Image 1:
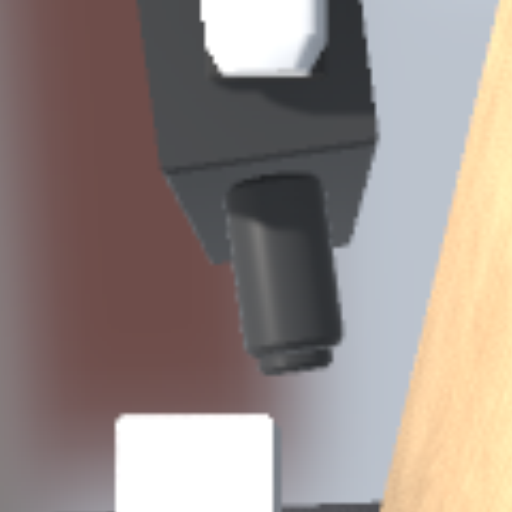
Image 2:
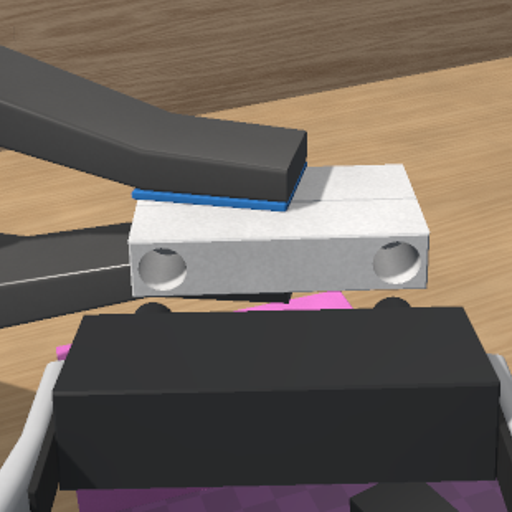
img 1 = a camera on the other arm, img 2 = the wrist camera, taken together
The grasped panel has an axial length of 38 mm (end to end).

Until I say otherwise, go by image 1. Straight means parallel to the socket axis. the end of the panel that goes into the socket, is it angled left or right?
right

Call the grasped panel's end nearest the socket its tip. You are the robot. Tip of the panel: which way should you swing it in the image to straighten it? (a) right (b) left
b

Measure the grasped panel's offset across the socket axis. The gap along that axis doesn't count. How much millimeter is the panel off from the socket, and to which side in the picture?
7.4 mm to the right

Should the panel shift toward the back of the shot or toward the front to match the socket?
Toward the back

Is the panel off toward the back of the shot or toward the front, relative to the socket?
Toward the front
